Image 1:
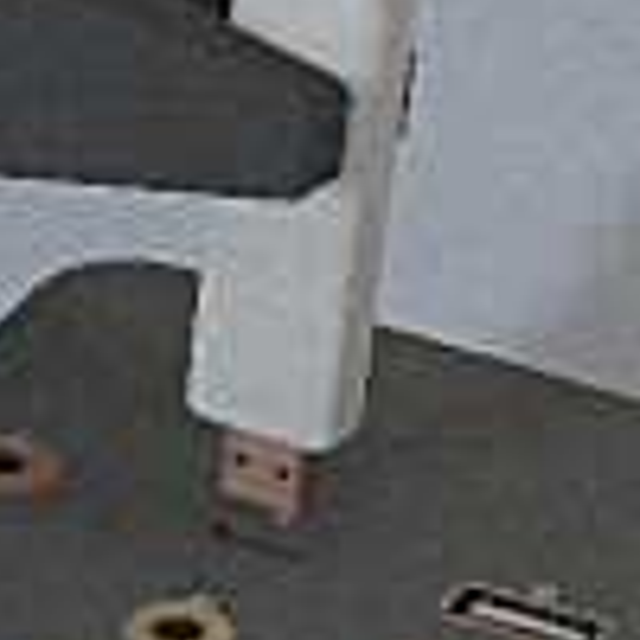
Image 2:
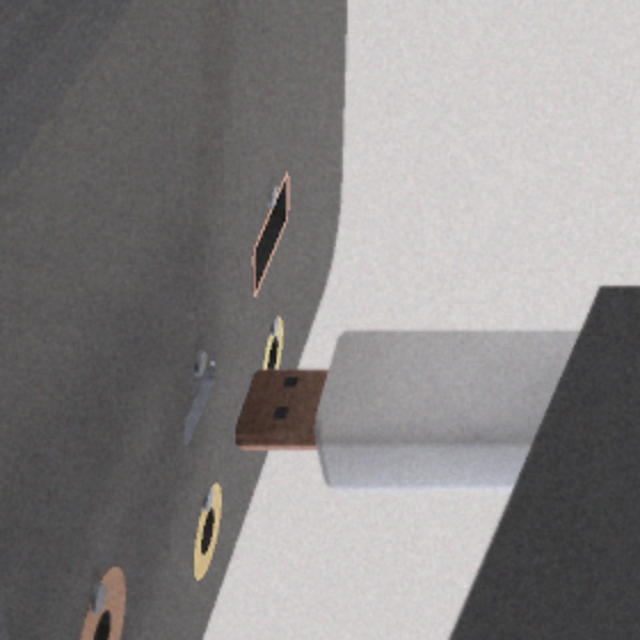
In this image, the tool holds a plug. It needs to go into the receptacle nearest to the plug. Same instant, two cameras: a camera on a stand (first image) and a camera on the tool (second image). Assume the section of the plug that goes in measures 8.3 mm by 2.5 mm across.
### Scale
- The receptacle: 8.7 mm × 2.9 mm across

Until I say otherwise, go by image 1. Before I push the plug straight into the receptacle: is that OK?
No. Swing the plug's rear end 5.5° left and 8.5° towards the camera, pivoting on its tip. Then guide it straight in.

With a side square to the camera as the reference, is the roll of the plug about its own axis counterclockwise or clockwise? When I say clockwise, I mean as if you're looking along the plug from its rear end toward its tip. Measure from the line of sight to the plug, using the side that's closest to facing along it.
Clockwise
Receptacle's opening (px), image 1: (261, 540)
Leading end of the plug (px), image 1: (262, 500)
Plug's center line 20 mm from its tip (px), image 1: (292, 265)
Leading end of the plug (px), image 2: (247, 408)
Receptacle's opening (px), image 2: (199, 402)
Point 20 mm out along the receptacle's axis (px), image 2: (448, 437)
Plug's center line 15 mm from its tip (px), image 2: (433, 408)
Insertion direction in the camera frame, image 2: [-0.98, -0.15, -0.09]
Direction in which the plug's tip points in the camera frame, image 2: [-1.00, 0.00, 0.00]
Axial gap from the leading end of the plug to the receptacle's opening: 3.8 mm
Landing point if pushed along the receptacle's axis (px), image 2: (199, 402)
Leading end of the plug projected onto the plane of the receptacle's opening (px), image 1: (261, 540)
